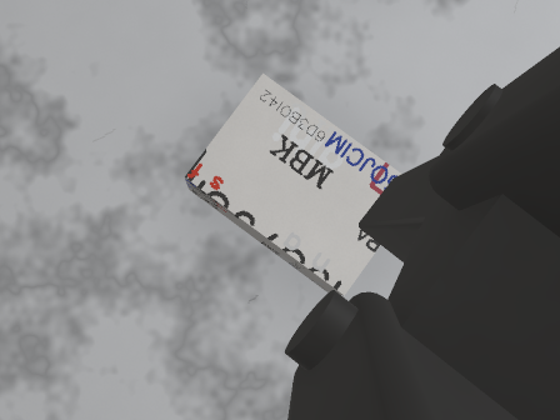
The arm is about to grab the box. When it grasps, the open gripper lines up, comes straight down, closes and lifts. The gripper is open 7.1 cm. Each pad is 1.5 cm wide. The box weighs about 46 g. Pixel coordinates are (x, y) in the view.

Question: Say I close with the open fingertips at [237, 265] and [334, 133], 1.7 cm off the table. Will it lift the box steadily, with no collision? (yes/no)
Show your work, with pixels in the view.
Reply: Way in: clear.
The fingers overlap it by 2.9 cm from their tips.
Width at the pads: 5.1 cm
Once gripped, the pads press on it head-on.
Weight: about 46 g
Center of mass: [296, 188], 0.2 cm horizontally from the middle of where it's gripped
The pads can hold that.
Answer: yes
